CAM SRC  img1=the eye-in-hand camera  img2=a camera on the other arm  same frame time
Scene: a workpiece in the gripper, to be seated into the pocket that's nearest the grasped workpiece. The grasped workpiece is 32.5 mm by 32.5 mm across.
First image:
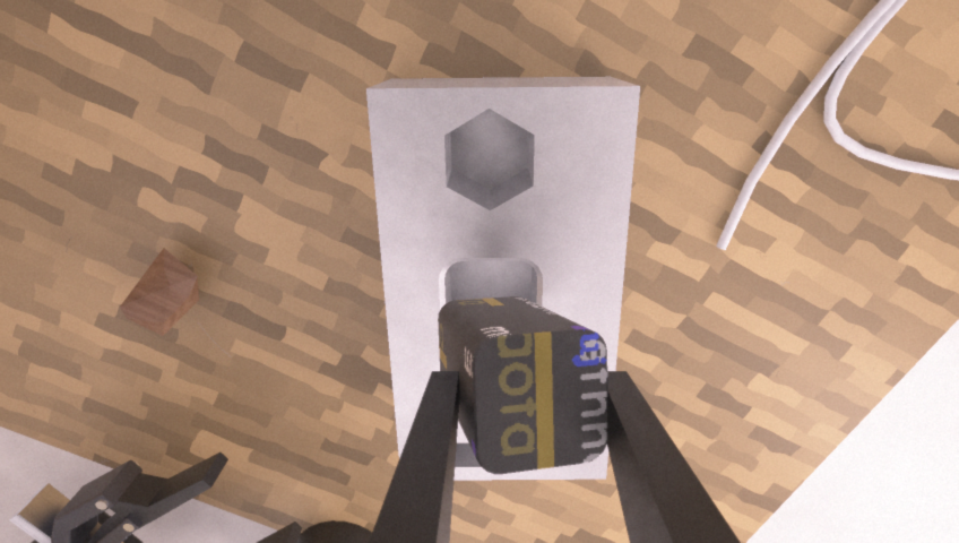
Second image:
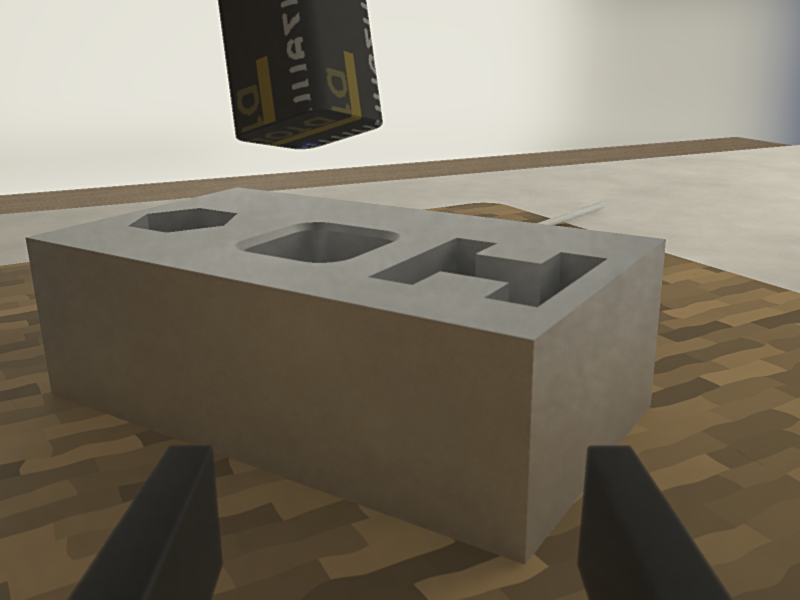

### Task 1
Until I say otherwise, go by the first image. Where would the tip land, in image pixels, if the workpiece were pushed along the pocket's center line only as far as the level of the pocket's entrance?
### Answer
(487, 305)
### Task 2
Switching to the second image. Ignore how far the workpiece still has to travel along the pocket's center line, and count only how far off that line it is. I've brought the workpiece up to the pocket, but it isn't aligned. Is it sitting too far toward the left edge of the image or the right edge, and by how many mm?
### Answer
The left edge, 0.8 mm
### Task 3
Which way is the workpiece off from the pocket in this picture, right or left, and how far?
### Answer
Left, 0.8 mm
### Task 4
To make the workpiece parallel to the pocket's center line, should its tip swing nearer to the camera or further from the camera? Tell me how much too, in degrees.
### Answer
Further, 21 deg
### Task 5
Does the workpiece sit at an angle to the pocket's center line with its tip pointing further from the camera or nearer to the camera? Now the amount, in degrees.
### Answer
Nearer, 21 deg
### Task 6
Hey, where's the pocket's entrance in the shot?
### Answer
(318, 240)
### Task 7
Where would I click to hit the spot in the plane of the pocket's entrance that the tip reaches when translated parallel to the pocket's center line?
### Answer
(316, 241)
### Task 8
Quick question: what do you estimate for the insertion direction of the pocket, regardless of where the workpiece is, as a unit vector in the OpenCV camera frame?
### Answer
[0.02, 0.95, 0.32]
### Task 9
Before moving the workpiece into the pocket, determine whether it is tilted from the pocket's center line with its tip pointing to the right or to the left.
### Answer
Right
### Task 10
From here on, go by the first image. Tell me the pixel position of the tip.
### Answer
(487, 345)
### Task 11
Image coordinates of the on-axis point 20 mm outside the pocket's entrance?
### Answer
(491, 330)
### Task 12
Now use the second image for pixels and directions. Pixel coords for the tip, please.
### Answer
(310, 132)
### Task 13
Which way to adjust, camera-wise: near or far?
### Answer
Far.
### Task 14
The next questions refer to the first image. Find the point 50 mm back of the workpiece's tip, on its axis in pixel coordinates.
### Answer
(529, 388)
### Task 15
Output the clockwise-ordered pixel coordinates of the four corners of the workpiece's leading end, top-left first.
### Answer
(438, 302), (530, 296), (533, 387), (442, 396)
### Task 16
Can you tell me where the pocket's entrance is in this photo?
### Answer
(491, 305)
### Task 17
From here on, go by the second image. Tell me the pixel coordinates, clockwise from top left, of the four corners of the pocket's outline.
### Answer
(230, 246), (309, 221), (403, 234), (330, 263)
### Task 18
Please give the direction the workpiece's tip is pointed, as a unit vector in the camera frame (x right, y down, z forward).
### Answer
[0.14, 0.99, -0.03]
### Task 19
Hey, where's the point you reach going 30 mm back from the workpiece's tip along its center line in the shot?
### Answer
(296, 25)
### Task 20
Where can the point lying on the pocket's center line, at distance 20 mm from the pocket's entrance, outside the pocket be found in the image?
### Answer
(315, 171)
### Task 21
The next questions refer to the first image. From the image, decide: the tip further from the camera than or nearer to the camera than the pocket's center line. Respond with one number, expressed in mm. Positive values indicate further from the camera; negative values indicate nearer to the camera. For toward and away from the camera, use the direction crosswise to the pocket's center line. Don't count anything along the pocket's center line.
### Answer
0.0
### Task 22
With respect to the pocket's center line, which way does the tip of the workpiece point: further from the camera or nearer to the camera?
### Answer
Further
